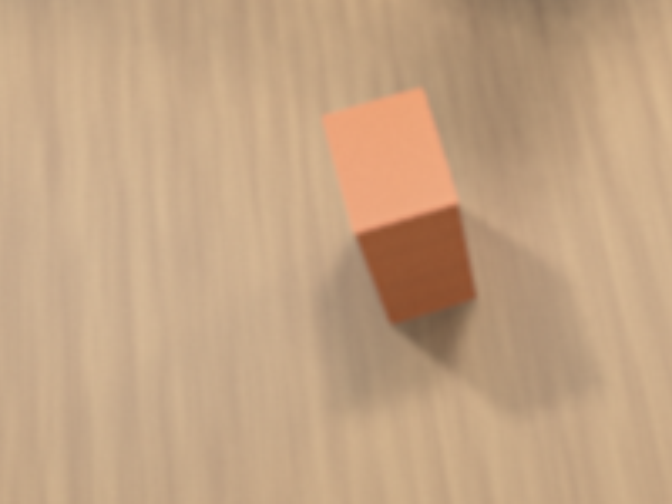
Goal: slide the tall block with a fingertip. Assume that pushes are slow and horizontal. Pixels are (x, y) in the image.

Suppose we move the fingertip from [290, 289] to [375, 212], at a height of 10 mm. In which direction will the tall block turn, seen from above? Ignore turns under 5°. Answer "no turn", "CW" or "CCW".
CW
